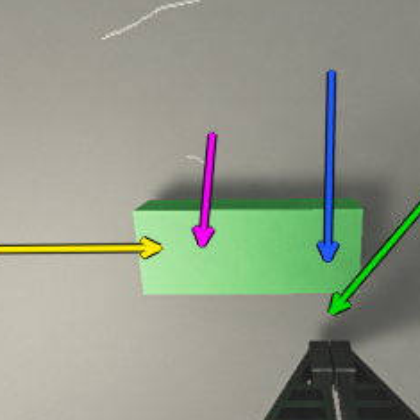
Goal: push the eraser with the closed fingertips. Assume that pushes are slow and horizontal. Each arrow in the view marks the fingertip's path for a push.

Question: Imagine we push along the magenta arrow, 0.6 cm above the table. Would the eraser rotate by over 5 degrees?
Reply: Yes.
